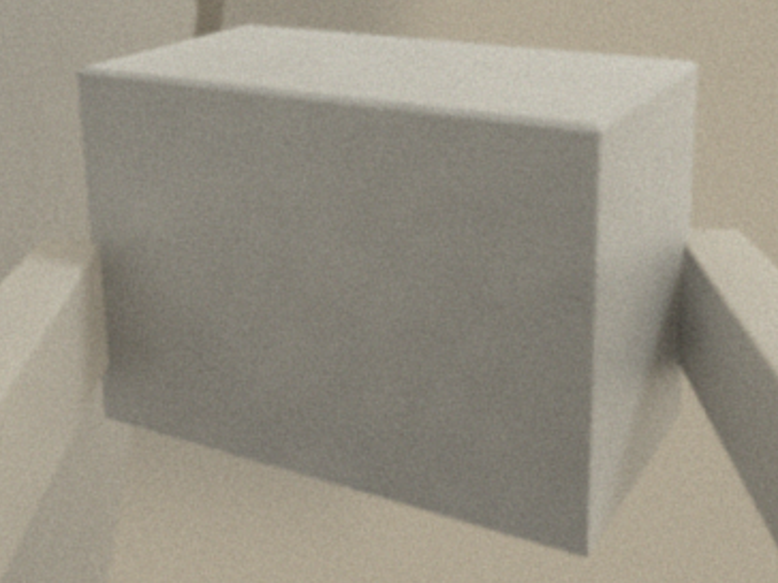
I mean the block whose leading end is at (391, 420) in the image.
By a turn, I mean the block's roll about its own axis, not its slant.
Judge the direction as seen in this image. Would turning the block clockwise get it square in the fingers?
no

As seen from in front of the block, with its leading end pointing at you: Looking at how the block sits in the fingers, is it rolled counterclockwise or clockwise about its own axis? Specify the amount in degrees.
29° counterclockwise

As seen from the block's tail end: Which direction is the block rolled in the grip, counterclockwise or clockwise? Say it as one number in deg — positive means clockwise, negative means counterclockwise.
29

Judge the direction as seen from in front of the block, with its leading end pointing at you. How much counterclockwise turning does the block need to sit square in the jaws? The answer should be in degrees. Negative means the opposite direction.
-29
